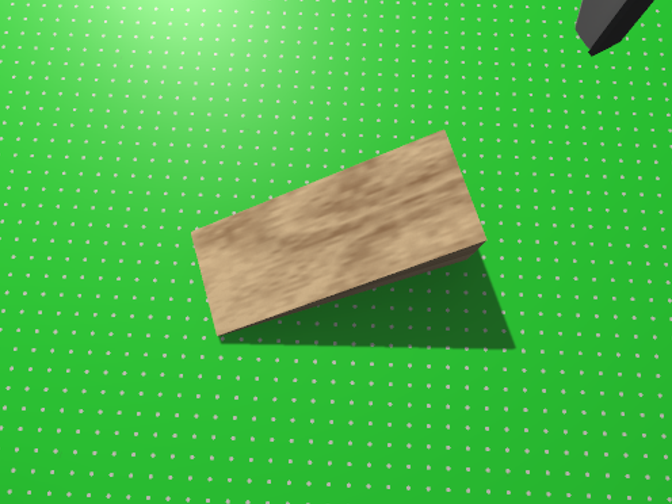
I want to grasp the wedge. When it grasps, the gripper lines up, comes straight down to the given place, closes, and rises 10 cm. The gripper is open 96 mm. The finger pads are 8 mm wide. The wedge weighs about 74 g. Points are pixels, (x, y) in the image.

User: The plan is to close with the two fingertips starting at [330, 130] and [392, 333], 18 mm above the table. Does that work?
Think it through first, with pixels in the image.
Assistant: Way in: clear.
The fingers overlap it by 8 mm from their tips.
Width at the pads: 50 mm
Once gripped, the pads press on it head-on.
Weight: about 74 g
Center of mass: [364, 229], 2 mm horizontally from the middle of where it's gripped
The pads can hold that.
Answer: Yes.
